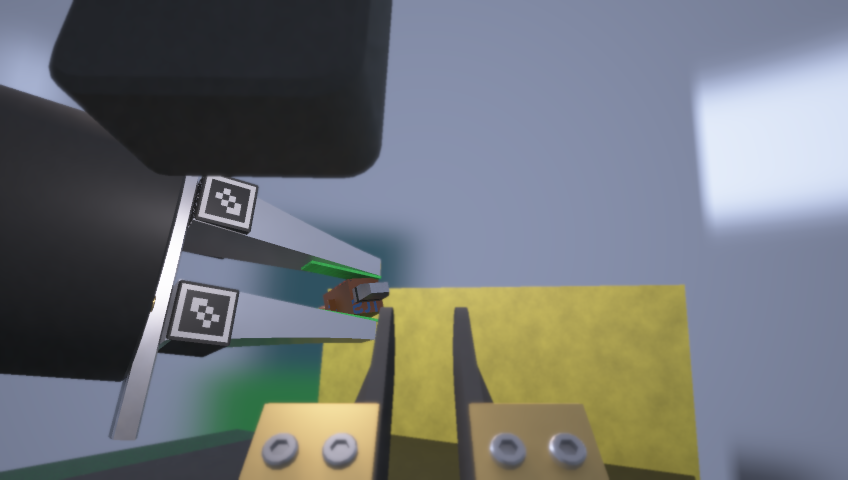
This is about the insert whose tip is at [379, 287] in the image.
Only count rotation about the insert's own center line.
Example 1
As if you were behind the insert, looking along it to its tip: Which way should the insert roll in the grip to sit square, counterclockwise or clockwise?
Counterclockwise
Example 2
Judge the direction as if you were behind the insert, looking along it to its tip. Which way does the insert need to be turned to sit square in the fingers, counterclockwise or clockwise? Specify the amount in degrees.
15° counterclockwise
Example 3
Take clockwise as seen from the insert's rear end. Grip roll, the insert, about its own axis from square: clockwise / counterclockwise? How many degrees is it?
15° clockwise
